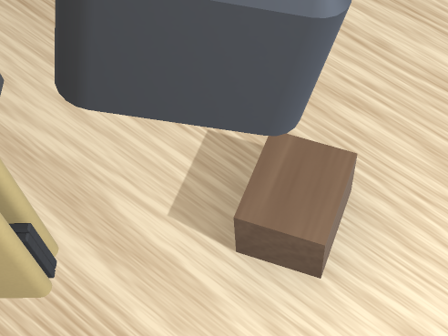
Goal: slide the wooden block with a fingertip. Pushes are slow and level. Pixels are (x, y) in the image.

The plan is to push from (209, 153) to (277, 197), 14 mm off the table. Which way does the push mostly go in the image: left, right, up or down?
right

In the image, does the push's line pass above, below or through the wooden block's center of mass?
Through it

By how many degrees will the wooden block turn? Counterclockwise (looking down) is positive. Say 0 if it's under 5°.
0
